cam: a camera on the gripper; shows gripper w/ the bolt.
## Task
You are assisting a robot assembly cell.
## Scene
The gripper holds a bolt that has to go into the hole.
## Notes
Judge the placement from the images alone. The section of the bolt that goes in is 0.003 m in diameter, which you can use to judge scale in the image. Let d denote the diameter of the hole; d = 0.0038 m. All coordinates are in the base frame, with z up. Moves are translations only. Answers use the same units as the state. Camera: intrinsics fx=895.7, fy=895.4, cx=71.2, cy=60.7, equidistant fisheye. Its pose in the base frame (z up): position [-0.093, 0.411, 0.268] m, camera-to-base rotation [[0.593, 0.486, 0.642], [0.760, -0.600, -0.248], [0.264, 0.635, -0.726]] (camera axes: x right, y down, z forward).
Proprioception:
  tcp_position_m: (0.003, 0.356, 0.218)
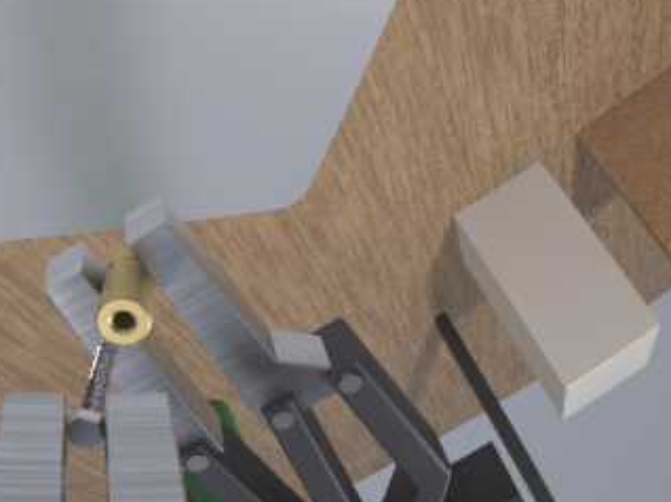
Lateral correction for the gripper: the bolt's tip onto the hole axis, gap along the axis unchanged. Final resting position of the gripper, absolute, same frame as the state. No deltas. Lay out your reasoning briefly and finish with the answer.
Now at (0.003, 0.356, 0.218)
Move by (0.002, -0.001, 0.002)
x: 0.003 + 0.002 = 0.005
y: 0.356 - 0.001 = 0.355
z: 0.218 + 0.002 = 0.220
Answer: (0.005, 0.355, 0.220)

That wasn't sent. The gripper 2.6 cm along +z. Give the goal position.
(0.003, 0.356, 0.244)
